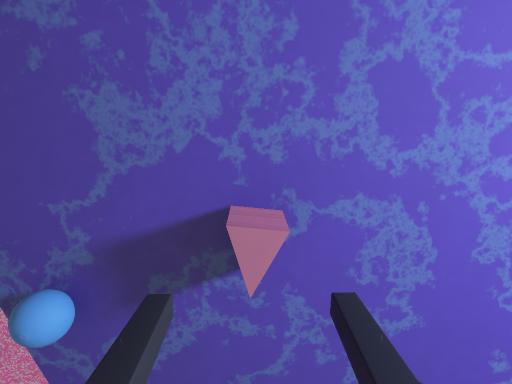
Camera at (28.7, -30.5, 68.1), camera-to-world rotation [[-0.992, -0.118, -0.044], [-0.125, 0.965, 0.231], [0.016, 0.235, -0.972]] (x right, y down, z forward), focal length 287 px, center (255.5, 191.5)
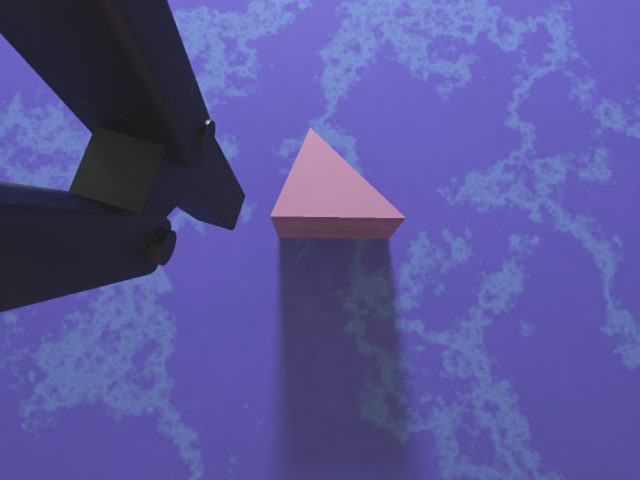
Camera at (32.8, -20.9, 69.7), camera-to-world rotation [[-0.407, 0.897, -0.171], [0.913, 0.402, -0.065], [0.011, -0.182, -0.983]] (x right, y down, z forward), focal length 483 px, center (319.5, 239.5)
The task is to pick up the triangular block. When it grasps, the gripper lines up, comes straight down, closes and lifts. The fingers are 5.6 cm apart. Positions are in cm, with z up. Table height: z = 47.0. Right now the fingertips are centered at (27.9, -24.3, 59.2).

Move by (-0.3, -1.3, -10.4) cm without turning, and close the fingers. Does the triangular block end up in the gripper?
No.

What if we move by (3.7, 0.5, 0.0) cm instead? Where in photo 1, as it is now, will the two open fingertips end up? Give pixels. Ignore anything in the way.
(65, 306) and (224, 305)

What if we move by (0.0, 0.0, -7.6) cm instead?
(206, 228) and (297, 227)
